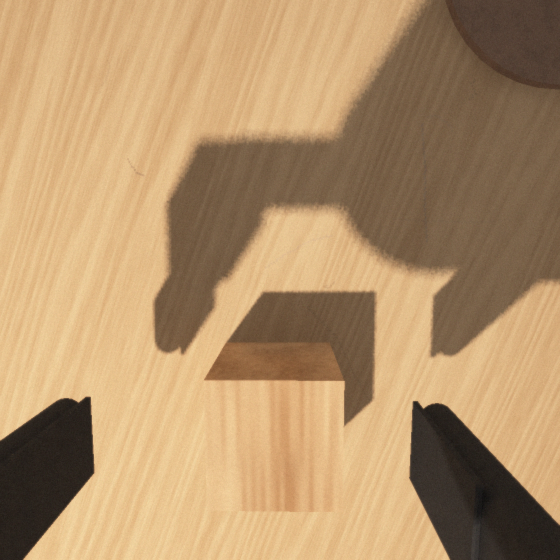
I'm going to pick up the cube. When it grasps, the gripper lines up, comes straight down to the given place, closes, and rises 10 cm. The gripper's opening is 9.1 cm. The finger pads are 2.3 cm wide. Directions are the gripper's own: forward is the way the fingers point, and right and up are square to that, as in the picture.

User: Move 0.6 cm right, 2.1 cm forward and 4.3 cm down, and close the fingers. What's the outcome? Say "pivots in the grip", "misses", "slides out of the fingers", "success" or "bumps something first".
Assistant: misses

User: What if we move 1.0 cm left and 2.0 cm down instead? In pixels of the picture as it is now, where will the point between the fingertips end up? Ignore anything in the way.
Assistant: (215, 501)

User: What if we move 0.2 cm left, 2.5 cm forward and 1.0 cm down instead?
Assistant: (252, 429)
